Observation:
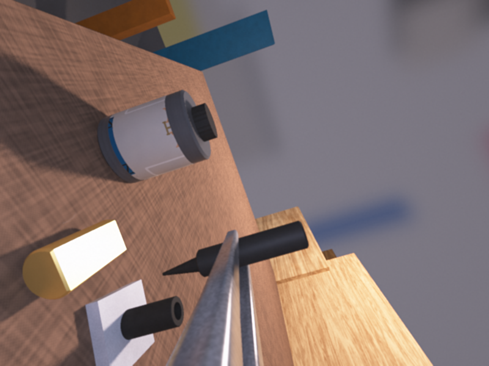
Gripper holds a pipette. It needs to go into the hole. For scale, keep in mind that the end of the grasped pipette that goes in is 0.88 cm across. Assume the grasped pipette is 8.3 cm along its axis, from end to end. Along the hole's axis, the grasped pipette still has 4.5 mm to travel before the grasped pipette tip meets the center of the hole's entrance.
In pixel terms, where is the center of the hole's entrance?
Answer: [177, 310]
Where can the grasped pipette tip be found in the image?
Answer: [163, 274]
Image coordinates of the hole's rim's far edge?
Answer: [181, 309]
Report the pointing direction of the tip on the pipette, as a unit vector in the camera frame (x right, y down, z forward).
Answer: [-0.95, 0.30, 0.09]
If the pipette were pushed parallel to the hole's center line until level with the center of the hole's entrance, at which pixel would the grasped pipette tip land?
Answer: [155, 276]
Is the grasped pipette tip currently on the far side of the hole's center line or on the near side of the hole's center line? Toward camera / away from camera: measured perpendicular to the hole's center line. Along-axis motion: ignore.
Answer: near side
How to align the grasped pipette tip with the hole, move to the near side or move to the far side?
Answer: far side
